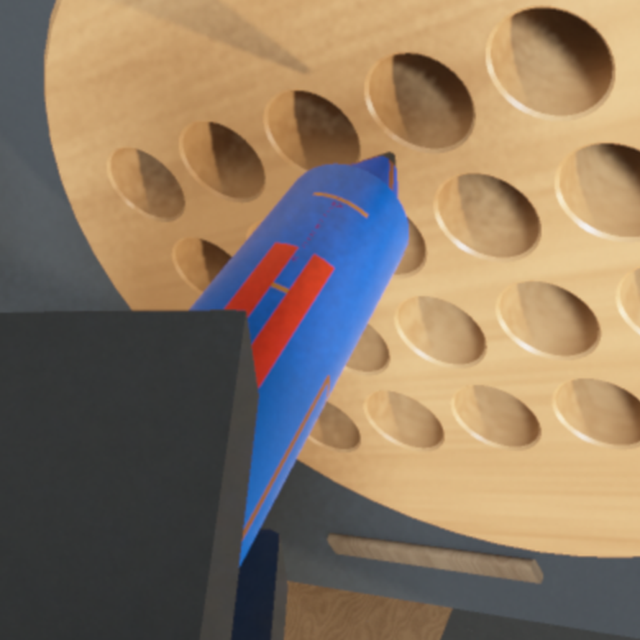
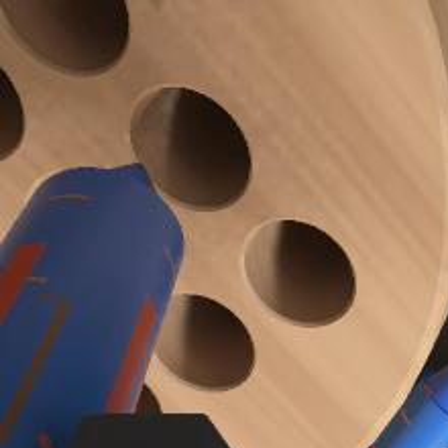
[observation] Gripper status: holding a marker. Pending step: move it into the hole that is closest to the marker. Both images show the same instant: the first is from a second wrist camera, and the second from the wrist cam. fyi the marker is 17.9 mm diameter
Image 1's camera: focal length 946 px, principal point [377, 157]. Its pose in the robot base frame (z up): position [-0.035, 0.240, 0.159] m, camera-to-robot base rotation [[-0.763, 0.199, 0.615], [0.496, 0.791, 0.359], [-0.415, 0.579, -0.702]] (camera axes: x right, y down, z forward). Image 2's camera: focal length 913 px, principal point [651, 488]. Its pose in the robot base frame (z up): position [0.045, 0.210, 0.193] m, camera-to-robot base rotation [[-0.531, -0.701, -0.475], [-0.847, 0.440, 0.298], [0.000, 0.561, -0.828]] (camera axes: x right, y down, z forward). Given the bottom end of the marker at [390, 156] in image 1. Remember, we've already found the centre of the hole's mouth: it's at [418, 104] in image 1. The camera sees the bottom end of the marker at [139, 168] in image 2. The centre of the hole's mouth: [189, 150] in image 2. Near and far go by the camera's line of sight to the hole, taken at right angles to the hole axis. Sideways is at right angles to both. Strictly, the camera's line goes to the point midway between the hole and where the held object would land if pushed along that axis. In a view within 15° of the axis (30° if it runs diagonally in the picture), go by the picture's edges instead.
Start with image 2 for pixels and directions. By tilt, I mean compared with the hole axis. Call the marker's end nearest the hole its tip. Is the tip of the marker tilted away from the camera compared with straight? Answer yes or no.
yes
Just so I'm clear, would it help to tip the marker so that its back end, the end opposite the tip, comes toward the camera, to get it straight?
No
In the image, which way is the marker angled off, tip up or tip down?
Tip up
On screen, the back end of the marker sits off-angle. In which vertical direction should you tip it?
Up
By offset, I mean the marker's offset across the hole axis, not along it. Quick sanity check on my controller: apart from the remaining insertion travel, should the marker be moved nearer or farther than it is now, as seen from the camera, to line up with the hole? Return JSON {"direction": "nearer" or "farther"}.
{"direction": "nearer"}
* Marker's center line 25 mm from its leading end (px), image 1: [338, 234]
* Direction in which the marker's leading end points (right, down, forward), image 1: [0.29, -0.42, 0.86]
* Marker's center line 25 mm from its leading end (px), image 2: [103, 245]
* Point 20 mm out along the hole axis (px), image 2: [129, 186]
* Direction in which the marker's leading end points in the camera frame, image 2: [-0.23, -0.65, 0.73]
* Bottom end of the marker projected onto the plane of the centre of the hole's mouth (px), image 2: [172, 149]
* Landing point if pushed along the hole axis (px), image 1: [418, 117]
